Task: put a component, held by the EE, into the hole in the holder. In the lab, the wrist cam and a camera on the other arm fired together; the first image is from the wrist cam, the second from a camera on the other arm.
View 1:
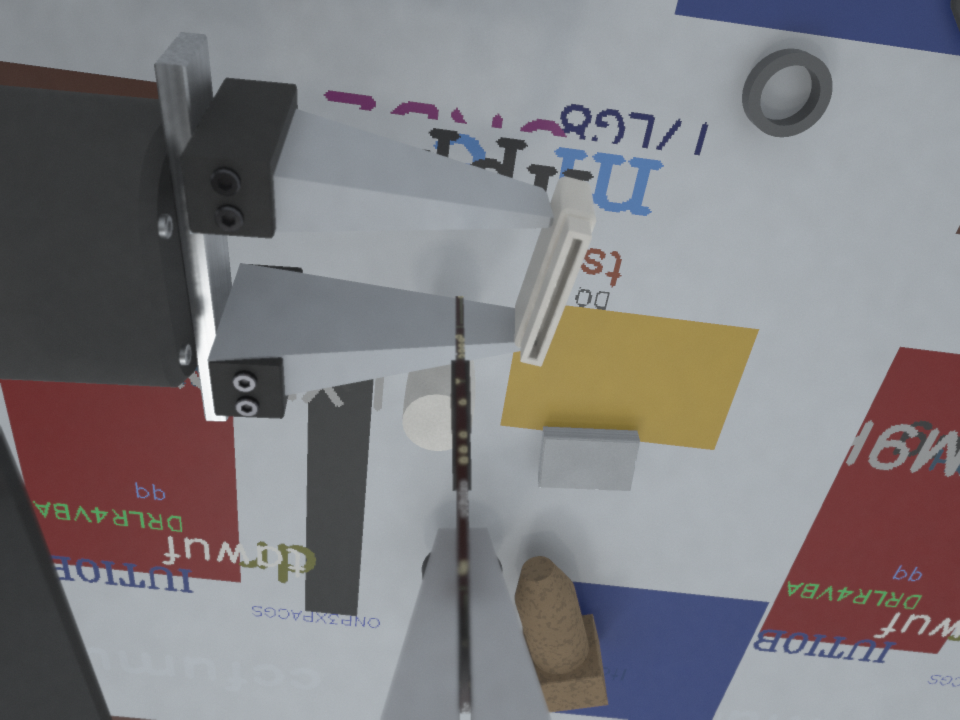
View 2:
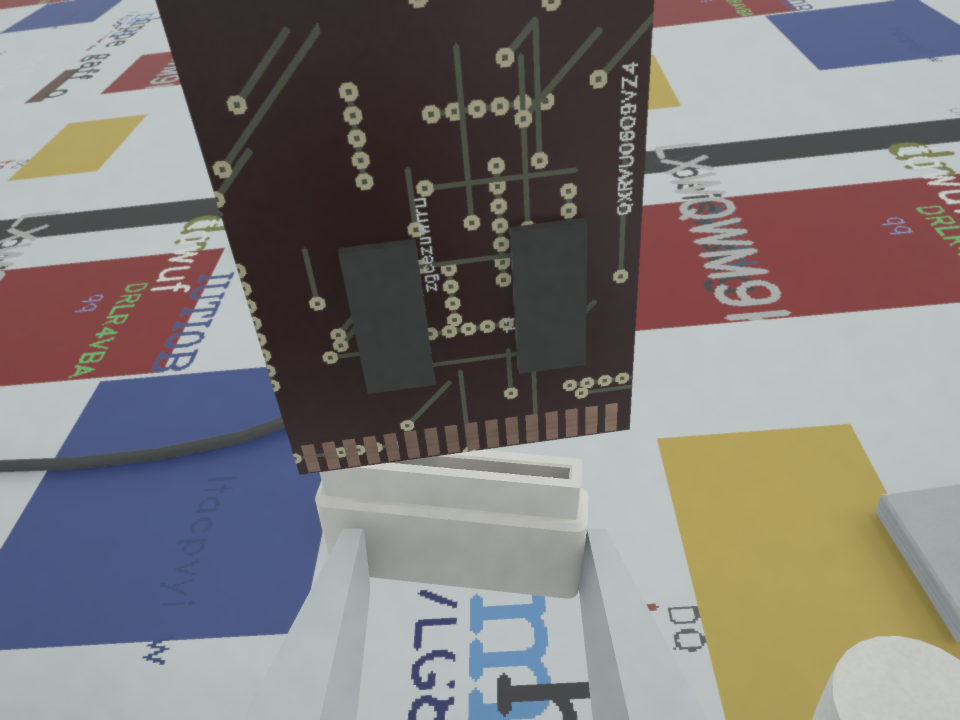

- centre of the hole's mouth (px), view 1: (554, 302)
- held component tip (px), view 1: (460, 366)
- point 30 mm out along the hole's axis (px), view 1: (559, 384)
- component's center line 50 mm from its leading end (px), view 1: (462, 550)
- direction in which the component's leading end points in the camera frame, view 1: [-0.02, -0.56, 0.83]
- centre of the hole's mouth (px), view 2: (449, 461)
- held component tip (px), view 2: (465, 448)
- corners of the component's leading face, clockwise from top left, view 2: (301, 465), (625, 420), (629, 431), (299, 476)
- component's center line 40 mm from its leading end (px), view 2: (416, 32)
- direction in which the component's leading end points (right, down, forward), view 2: [0.08, 0.80, 0.60]
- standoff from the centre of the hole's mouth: 0.0241 m
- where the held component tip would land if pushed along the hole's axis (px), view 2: (470, 583)
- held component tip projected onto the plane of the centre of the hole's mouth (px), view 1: (467, 303)
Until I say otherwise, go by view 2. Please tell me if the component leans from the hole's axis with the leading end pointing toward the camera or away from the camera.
toward
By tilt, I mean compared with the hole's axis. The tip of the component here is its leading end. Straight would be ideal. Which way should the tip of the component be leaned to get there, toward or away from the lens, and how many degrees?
Away from the lens, 4.0°
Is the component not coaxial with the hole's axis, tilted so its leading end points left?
no
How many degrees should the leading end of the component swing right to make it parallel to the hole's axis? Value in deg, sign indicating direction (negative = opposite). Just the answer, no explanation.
-3.5
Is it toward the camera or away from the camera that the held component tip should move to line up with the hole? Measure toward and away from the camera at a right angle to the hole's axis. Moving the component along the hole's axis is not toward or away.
away
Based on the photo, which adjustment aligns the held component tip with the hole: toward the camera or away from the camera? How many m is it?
away, 0.0201 m
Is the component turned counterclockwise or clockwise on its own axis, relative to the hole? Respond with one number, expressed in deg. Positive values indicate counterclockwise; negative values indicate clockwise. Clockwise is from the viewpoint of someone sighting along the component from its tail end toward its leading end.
14.3
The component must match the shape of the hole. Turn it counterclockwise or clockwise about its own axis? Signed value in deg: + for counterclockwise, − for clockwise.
-14.3
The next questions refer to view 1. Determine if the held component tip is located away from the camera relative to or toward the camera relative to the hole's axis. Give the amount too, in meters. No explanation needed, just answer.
away, 0.0005 m
